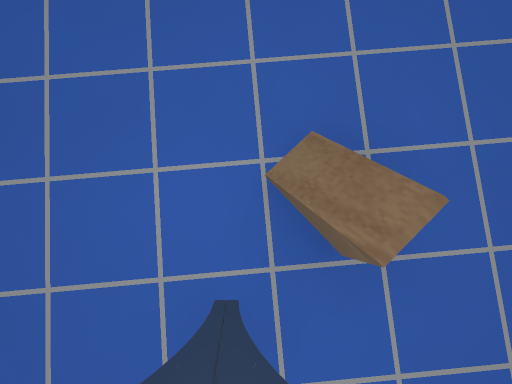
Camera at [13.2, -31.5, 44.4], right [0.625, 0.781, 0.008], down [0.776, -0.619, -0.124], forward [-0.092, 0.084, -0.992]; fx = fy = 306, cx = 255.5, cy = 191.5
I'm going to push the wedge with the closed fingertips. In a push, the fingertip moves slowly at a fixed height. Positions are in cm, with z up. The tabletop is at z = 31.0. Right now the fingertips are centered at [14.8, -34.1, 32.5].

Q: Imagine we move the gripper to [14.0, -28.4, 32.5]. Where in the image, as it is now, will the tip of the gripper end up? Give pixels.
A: [328, 197]

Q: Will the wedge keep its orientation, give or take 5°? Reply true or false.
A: false
